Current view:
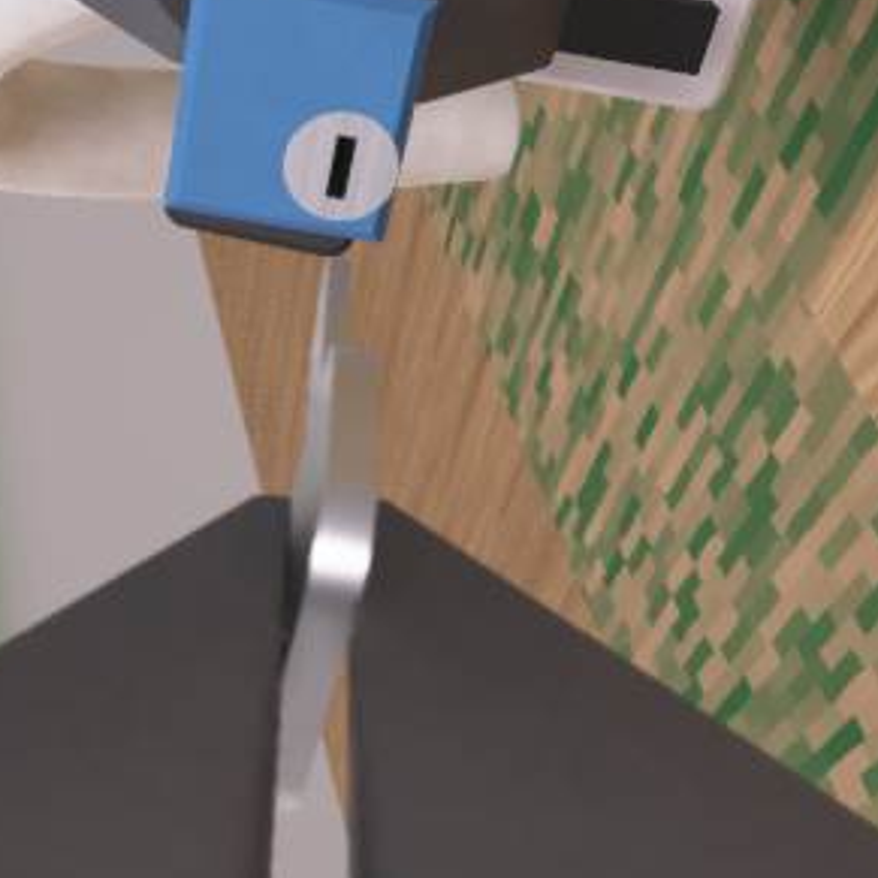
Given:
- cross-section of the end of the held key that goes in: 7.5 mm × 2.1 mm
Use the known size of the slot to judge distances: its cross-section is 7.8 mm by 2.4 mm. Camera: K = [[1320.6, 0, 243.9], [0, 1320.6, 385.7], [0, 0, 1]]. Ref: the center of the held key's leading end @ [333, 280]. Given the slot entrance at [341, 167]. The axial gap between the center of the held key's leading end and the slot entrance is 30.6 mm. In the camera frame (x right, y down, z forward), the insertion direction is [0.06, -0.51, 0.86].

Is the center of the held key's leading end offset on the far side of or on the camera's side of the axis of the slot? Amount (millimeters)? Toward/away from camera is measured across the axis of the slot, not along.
1 mm to the camera's side

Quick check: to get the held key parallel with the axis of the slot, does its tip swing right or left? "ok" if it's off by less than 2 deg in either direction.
ok

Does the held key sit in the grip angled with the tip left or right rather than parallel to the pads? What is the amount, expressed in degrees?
1.4 deg right

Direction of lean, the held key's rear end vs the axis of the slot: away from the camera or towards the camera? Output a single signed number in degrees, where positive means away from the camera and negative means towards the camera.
-0.6

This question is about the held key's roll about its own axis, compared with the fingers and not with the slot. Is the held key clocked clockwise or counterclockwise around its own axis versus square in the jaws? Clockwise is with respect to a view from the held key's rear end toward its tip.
Clockwise
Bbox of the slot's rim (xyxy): [324, 134, 357, 199]
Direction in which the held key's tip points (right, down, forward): [0.09, -0.50, 0.86]
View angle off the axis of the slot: 21.5 deg
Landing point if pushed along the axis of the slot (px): [334, 162]
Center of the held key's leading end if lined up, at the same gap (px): [340, 285]
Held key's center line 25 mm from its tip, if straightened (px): [331, 418]
